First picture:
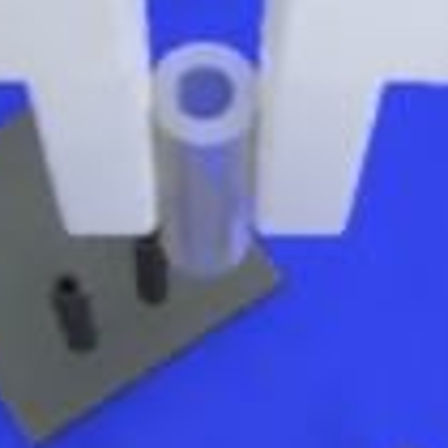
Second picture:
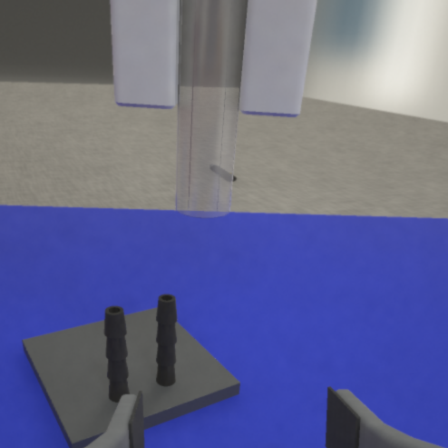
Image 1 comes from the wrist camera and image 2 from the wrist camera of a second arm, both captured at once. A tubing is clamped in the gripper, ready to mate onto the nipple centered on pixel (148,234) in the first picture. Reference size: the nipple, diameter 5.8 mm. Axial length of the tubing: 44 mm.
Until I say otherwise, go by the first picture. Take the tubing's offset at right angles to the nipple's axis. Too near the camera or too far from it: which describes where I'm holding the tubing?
Too near the camera.
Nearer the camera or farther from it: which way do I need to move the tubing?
Farther from it.
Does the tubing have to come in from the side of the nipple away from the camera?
No
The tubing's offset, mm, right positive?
8 mm
